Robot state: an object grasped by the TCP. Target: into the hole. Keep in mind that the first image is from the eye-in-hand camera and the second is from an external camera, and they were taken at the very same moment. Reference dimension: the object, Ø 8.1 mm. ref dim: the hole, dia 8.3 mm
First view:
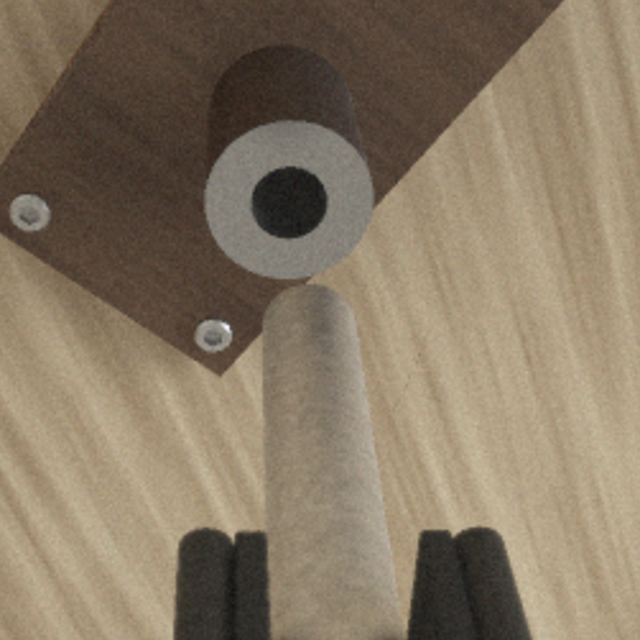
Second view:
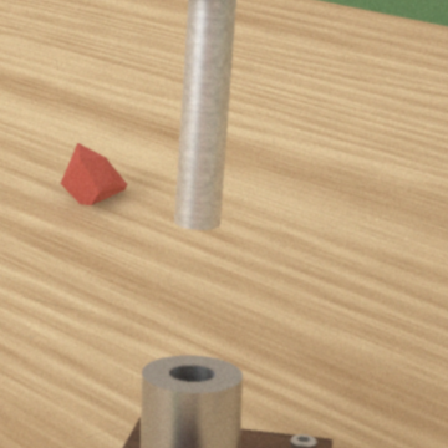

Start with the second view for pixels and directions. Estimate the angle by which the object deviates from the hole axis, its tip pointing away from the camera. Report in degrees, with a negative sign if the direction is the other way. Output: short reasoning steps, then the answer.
Tip at (197, 223)
30 mm back along its center line: (208, 53)
If it were straight, that would be at (201, 52)
The difference has a component of 0.7 px toward the camera
At about 0.68 px/mm, that's 0.7 / 0.68 = 1.0 mm
Its rear end leans asin(1.0 / 30) = 2° that way, so its tip points away from the camera
Answer: 2
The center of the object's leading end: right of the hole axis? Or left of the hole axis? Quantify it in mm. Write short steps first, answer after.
Tip at (197, 223), hole at (192, 373)
Gap along the axis ≈ 28.2 mm
Pushed straight in, it lands at (193, 376)
Its miss has a component of 1.2 px right
Scale that way ≈ 5.58 px/mm
Offset = 1.2 / 5.58 = 0.2 mm
Answer: right, 0.2 mm
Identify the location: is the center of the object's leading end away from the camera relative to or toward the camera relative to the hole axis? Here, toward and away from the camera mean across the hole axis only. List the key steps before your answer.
The second view: tip at (197, 223), hole at (192, 373)
The first view: tip at (308, 326), hole at (289, 203)
Let g be the gap along the axis, d the offset away from the second view's camera, and s the offset to the right in the second view
s ≈ 0.2 mm
In the second view it looks 25.8 mm out along the axis: 0.93 g + 0.36 d = 25.8
In the first view it looks 10.6 mm out along the axis: 0.42 g + 0.75 d - 0.52 s = 10.6
Solving: g = 28.4 mm, d = -1.6 mm
Answer: toward
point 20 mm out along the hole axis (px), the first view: (298, 294)
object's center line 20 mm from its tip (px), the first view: (319, 454)
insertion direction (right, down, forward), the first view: [-0.02, -0.60, 0.80]
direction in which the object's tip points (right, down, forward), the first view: [0.00, -0.56, 0.83]
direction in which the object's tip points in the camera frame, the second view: [-0.05, 0.98, 0.21]
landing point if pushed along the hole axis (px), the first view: (293, 191)
